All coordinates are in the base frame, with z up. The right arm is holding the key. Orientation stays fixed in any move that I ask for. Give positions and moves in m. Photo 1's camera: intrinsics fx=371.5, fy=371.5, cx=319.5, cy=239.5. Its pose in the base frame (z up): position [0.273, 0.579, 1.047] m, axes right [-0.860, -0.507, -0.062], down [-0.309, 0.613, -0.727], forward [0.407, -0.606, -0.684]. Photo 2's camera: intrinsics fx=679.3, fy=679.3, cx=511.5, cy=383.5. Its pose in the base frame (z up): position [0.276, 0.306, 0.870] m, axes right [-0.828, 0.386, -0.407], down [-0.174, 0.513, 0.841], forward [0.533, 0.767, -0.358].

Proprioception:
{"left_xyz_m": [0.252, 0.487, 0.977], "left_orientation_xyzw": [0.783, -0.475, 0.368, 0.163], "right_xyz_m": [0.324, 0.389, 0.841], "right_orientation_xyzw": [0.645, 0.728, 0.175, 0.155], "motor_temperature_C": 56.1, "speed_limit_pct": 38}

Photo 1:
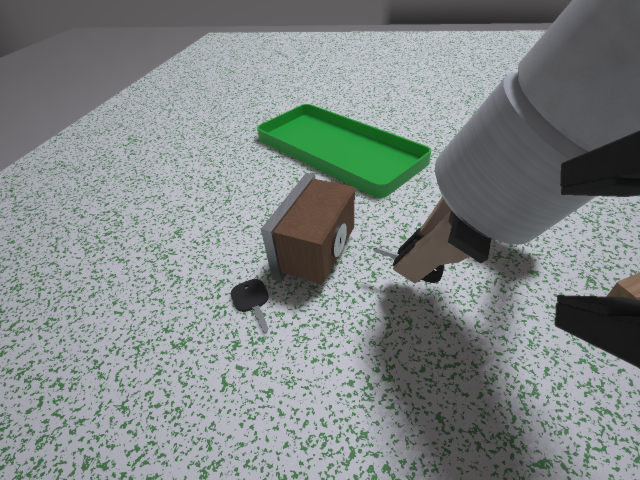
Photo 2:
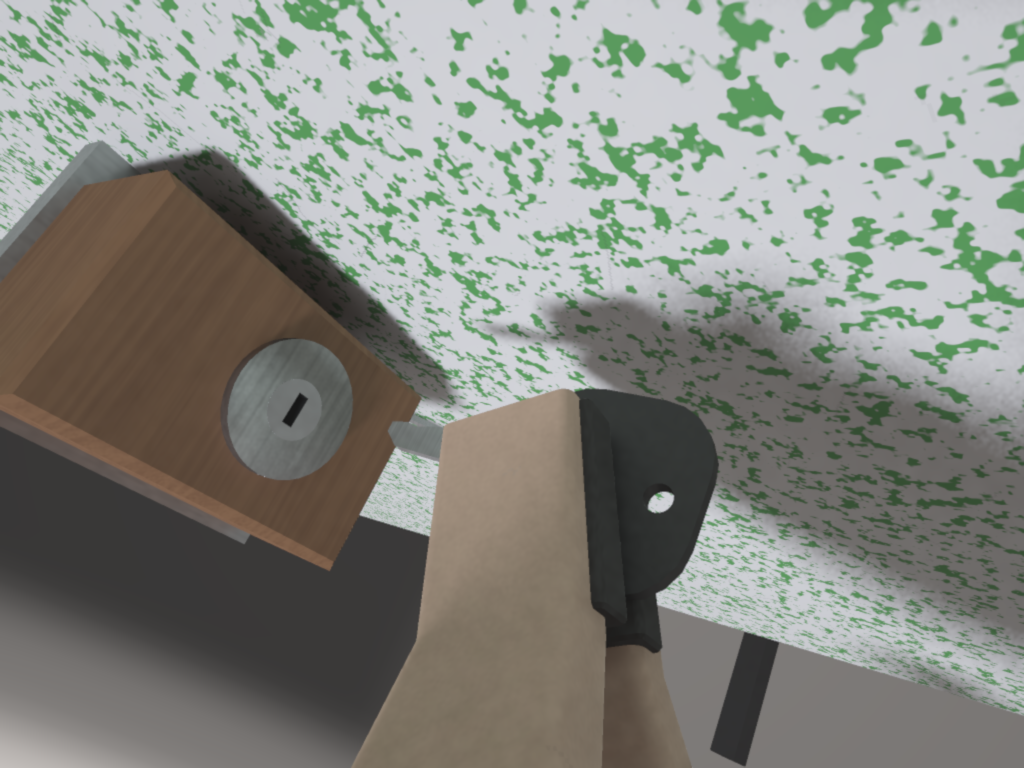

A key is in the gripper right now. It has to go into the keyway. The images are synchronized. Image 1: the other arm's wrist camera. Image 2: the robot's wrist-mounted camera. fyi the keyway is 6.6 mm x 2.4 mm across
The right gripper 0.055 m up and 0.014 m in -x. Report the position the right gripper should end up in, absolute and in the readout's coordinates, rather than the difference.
[0.310, 0.389, 0.896]
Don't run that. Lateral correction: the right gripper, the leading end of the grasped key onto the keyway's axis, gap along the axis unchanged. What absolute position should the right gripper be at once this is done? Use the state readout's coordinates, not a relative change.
[0.324, 0.389, 0.842]
